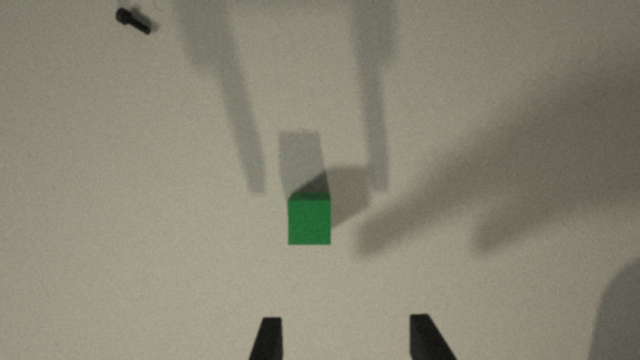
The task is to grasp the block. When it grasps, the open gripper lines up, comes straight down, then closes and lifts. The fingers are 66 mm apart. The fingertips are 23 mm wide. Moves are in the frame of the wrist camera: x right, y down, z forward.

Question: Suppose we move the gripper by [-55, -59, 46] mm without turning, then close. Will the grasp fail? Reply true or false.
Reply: true

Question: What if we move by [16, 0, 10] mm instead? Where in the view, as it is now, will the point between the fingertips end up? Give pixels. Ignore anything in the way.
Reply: [373, 325]
